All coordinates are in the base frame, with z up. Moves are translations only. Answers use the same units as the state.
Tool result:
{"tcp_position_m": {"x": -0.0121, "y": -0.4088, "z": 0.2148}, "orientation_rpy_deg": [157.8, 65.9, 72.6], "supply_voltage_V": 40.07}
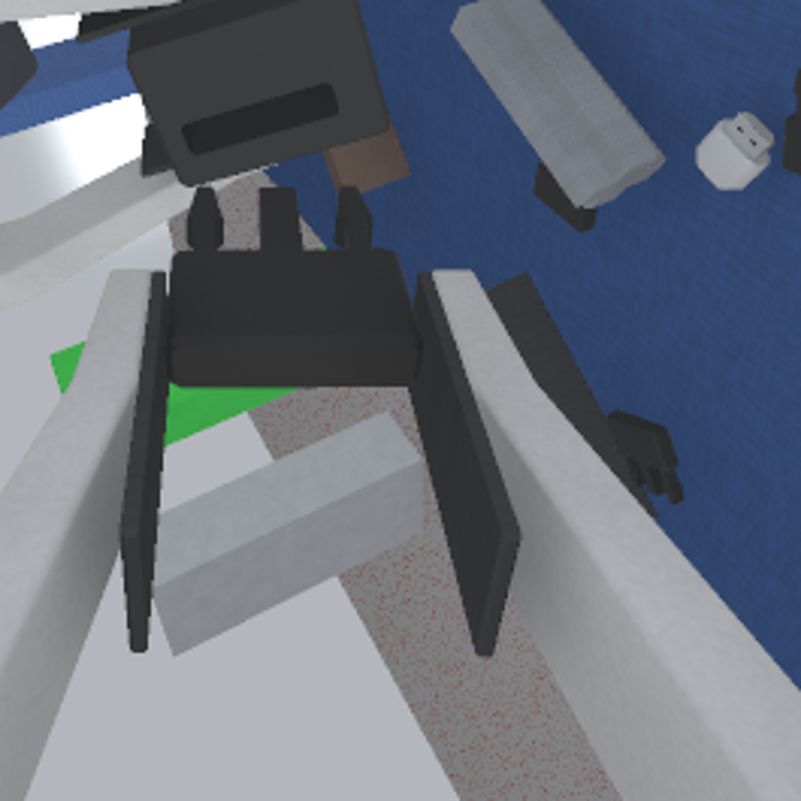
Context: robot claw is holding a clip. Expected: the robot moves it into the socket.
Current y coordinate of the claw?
-0.4088 m
